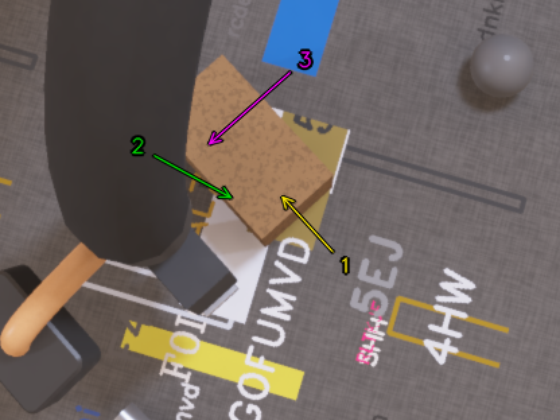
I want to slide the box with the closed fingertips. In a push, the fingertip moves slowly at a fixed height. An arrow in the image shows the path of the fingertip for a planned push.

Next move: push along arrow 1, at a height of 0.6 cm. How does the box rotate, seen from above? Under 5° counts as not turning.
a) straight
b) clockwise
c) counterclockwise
a
